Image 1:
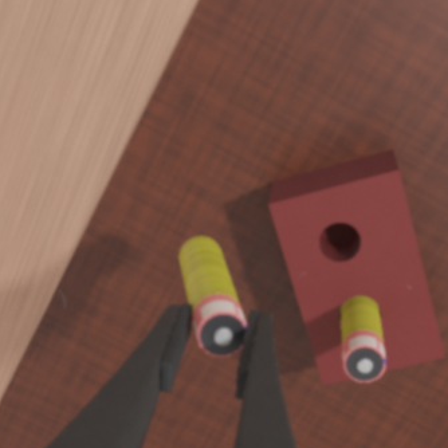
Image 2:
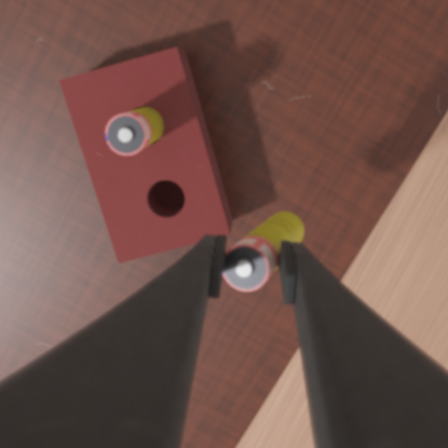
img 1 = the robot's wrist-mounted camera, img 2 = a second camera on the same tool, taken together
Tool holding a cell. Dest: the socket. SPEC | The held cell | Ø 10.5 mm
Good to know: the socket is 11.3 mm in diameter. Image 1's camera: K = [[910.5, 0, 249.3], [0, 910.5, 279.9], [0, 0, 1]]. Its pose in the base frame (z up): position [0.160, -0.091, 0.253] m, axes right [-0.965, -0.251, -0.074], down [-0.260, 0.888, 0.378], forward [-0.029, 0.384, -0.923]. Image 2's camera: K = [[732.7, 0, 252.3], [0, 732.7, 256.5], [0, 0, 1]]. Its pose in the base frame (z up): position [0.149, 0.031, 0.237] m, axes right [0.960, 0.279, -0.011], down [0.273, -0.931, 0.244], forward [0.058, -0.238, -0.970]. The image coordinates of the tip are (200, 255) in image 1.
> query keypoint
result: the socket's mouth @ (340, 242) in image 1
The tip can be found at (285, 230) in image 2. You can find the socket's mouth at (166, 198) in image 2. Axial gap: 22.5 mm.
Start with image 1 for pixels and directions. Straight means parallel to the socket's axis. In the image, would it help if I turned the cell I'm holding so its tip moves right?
Yes
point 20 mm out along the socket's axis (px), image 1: (341, 269)
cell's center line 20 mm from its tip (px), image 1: (209, 288)
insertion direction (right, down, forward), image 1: [0.07, -0.38, 0.92]
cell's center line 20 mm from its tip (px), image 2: (269, 245)
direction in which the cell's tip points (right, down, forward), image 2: [0.24, -0.22, 0.95]
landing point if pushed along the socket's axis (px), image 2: (282, 214)
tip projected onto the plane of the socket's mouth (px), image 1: (210, 226)
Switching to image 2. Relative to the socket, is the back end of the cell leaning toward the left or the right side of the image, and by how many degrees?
Toward the left side, 13 degrees
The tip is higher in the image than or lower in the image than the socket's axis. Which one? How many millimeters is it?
4.7 mm lower
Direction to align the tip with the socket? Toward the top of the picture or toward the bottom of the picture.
up
